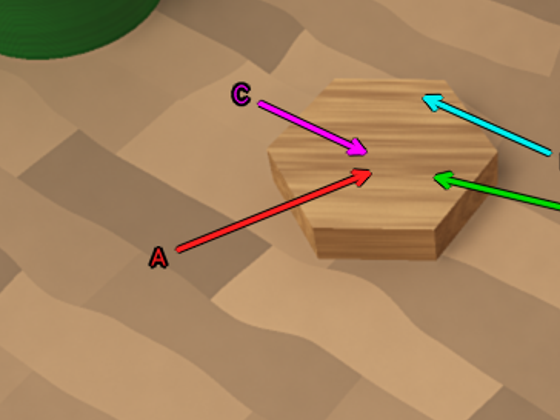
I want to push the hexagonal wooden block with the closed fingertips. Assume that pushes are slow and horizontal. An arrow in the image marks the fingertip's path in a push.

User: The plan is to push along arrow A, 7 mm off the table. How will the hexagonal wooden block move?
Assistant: It slides along with almost no turn.
